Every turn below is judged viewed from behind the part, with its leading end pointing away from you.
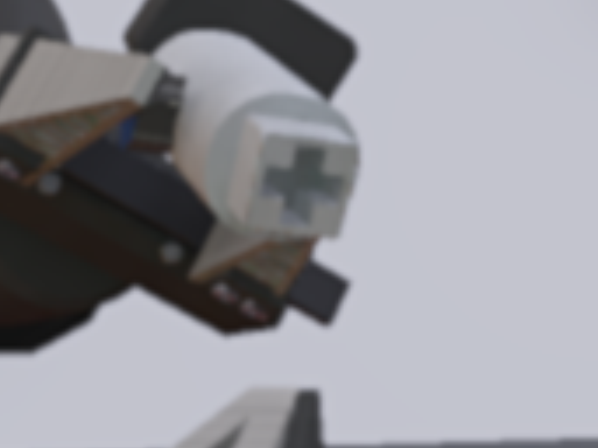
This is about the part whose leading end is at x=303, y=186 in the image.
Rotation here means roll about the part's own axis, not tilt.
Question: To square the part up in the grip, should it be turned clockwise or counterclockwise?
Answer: Counterclockwise
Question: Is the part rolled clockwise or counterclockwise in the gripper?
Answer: Clockwise
